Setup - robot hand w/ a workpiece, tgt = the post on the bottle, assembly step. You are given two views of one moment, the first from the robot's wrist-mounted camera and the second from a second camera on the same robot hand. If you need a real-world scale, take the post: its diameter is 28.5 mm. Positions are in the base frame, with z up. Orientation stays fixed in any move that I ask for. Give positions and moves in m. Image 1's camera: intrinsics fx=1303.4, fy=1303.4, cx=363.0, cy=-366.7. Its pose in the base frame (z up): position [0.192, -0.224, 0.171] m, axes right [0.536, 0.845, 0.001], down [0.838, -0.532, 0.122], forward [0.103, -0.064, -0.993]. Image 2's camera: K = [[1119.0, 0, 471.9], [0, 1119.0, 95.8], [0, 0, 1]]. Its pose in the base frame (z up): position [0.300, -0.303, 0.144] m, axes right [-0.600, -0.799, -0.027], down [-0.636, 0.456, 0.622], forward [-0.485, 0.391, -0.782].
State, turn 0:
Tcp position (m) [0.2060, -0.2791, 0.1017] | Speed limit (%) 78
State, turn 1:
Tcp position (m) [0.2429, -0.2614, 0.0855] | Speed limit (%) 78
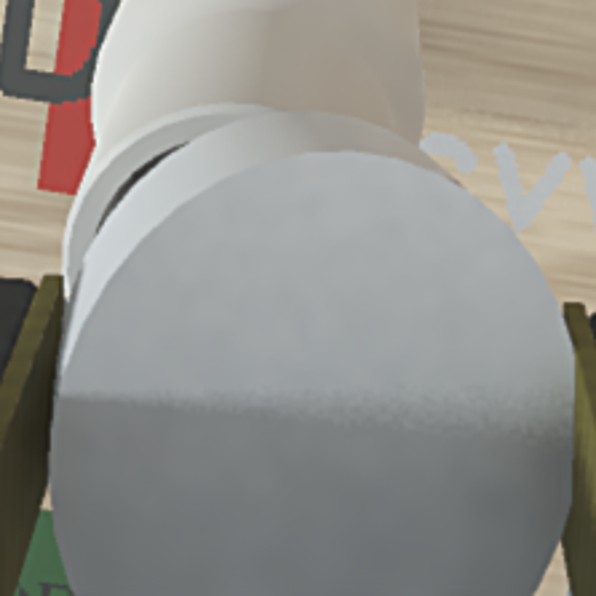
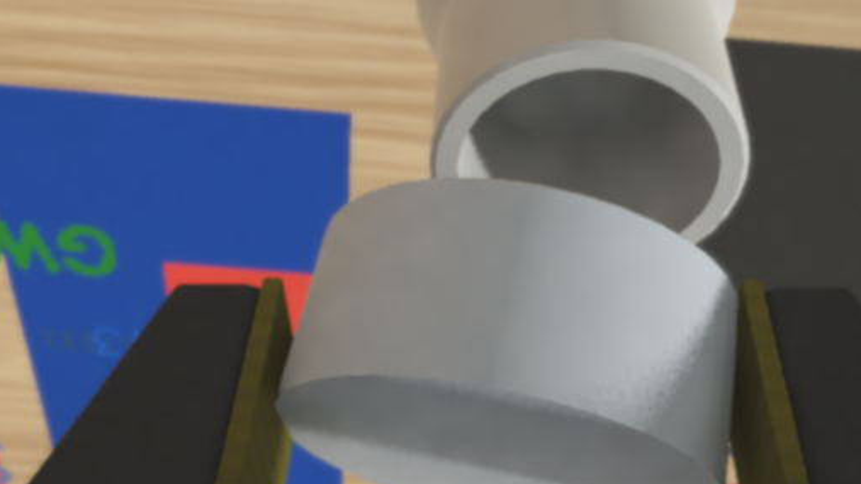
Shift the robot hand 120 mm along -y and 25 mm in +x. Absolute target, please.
[0.2679, -0.3814, 0.0855]
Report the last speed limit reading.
78%
